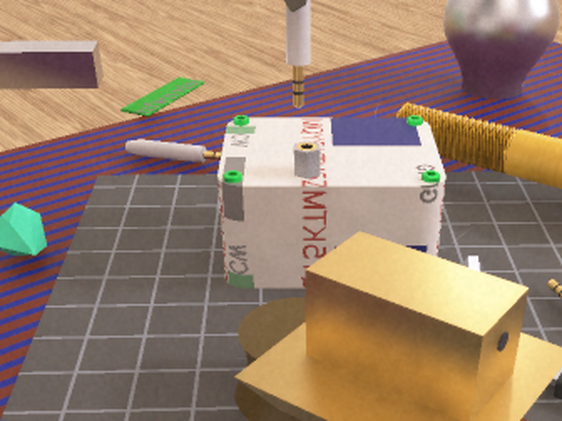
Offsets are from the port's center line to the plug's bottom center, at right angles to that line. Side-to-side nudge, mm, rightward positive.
2.8 mm
